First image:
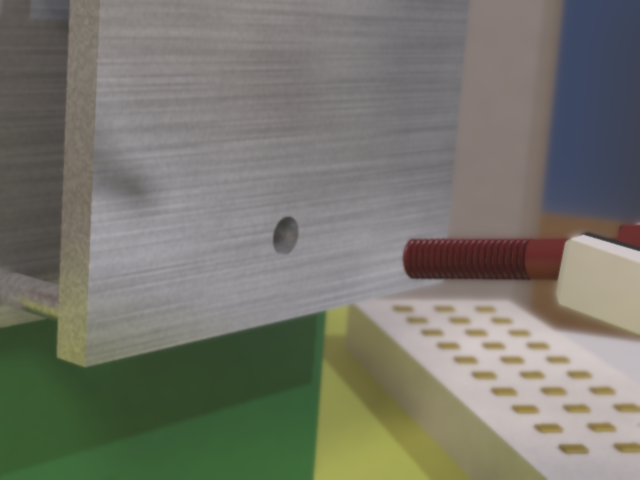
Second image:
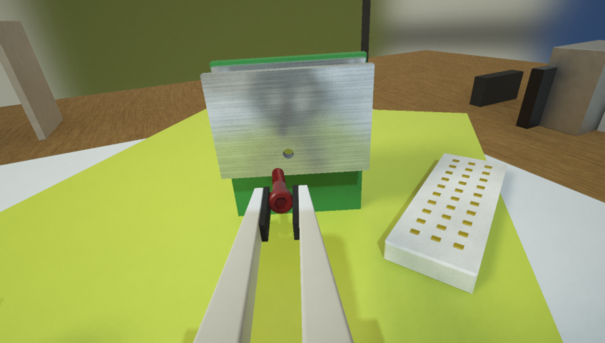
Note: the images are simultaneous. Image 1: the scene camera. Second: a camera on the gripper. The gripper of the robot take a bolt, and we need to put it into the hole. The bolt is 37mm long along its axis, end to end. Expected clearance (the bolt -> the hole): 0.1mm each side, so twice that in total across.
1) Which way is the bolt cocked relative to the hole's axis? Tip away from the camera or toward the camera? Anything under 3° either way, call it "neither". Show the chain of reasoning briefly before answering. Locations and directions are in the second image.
If it were straight, the bolt would be seen about 28° from end-on
It's seen about 18° from end-on
Its tail end leans 28 - 18 = 10° toward the camera, so its tip points away from the camera
So: Away

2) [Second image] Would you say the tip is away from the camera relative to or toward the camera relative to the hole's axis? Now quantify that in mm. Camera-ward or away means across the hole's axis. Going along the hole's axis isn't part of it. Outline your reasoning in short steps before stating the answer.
The second image: tip at [277, 173], hole at [288, 153]
The first image: tip at [412, 258], hole at [285, 235]
Let g be the gap along the axis, d the offset away from the second image's camera, and s the offset to the right in the second image
s ≈ -4.7 mm
In the second image it looks 9.9 mm out along the axis: 0.41 g + 0.91 d + 0.03 s = 9.9
In the first image it looks 18.2 mm out along the axis: 0.78 g + 0.06 d + 0.62 s = 18.2
Solving: g = 27.2 mm, d = -1.2 mm
So: 1.2 mm toward
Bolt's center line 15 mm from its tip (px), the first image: [508, 259]
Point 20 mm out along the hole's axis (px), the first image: [388, 259]
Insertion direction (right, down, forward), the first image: [-0.78, -0.18, 0.60]
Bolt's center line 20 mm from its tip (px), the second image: [279, 187]
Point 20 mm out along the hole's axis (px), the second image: [287, 169]
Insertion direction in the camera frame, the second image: [-0.02, -0.47, 0.88]
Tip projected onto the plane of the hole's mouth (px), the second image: [280, 150]
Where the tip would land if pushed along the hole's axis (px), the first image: [268, 226]
